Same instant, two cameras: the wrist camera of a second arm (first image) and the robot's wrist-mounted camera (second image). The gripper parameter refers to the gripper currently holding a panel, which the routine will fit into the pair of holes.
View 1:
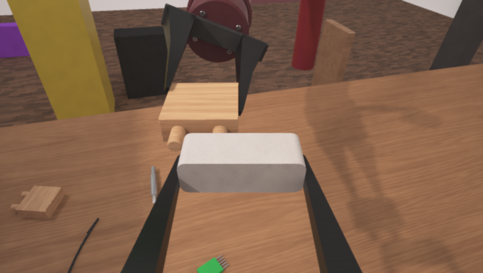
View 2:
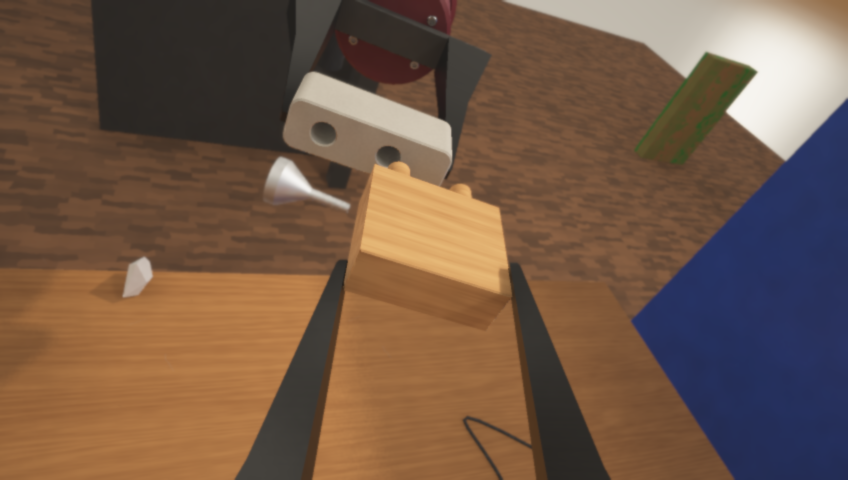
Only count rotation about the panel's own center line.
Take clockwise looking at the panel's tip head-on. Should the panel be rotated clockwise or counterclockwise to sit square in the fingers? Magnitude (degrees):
Clockwise, 22 degrees
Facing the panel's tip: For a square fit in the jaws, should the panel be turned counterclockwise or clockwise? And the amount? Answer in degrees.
Clockwise, 22 degrees
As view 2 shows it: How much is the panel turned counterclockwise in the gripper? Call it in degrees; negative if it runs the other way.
-22
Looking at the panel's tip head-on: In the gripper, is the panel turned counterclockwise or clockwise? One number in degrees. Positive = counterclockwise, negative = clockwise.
22
